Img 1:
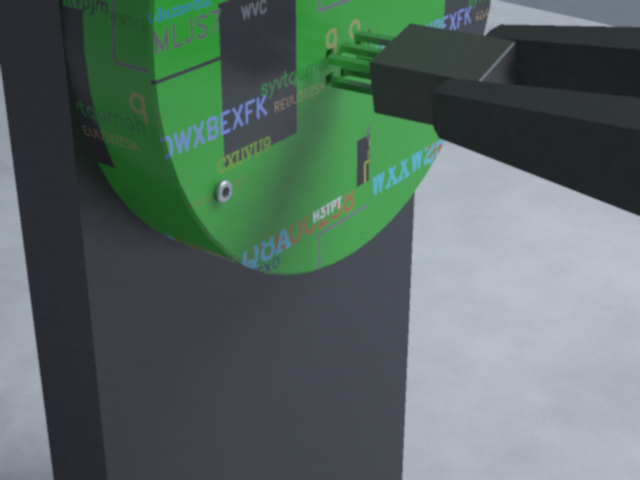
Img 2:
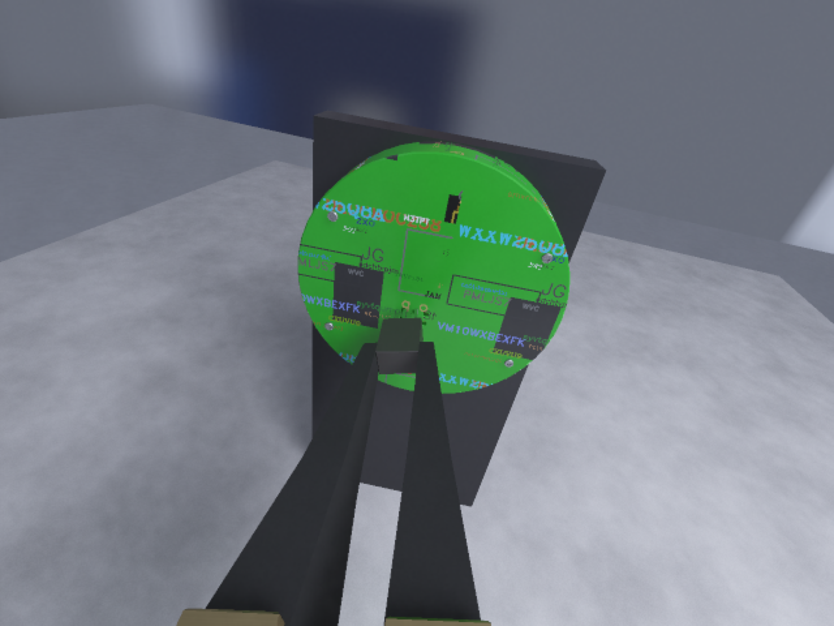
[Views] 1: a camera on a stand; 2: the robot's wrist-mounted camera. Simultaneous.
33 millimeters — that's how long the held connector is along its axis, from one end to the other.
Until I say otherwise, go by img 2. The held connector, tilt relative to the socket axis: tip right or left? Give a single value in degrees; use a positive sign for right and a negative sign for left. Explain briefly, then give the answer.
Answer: Tip at [405, 314]
30 mm back along its center line: [399, 357]
If it were straight, that would be at [393, 356]
The difference has a component of 5.9 px right
At about 2.59 px/mm, that's 5.9 / 2.59 = 2.3 mm
Its tail end leans asin(2.3 / 30) = 4° that way, so its tip points left
Answer: -4

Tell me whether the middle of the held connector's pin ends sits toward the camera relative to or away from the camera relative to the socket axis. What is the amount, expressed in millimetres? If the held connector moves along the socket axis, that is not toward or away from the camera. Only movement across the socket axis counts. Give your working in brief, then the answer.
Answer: Img 2: tip at [405, 314], socket at [413, 316]
Img 1: tip at [344, 58], socket at [344, 61]
Let g be the gap along the axis, d the offset away from img 2's camera, and s the offset to the right in img 2
s ≈ -3.8 mm
In img 2 it looks 0.0 mm out along the axis: 0.56 g + 0.83 d + 0.02 s = 0.0
In img 1 it looks -0.2 mm out along the axis: 0.84 g + 0.16 d + 0.52 s = -0.2
Solving: g = 2.4 mm, d = -1.5 mm
Answer: Toward, 1.5 mm

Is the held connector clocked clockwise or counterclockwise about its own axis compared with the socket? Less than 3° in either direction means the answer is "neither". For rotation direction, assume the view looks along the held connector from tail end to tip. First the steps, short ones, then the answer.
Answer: Across its tip, its midline runs from [392, 315] to [418, 314]
Matched to the socket, that would run from [392, 312] to [418, 316]
So it's rolled about 13° counterclockwise
Answer: Counterclockwise

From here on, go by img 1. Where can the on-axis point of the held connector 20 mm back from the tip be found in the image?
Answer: [434, 75]

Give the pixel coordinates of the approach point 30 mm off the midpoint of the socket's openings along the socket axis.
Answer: [473, 90]

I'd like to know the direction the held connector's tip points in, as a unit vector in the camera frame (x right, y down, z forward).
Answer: [-0.85, -0.24, 0.47]

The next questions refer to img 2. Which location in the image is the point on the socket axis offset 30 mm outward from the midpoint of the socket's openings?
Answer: [402, 358]

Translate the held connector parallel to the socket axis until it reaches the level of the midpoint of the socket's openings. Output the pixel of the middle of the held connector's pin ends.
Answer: [406, 311]

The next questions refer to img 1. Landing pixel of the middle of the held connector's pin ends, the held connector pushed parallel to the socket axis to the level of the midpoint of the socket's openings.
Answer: [333, 56]

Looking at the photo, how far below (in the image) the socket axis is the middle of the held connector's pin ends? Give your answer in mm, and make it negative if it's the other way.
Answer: -0.5
